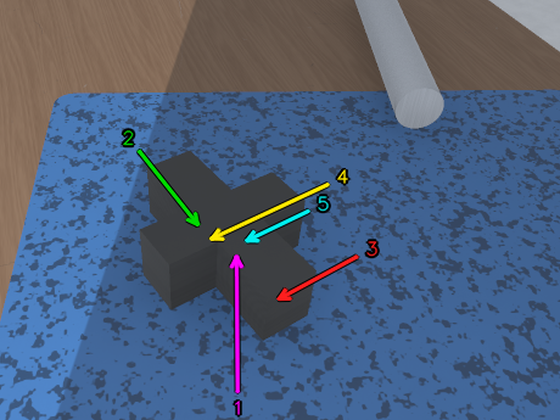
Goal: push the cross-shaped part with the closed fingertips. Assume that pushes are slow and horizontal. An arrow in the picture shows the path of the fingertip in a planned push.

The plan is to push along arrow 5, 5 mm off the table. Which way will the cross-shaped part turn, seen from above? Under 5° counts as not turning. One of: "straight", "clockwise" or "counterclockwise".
straight

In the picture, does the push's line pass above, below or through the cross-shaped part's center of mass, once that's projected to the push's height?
Through it

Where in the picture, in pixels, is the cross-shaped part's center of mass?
(223, 238)

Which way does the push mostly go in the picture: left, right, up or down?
left

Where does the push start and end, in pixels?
From (308, 211) to (247, 240)
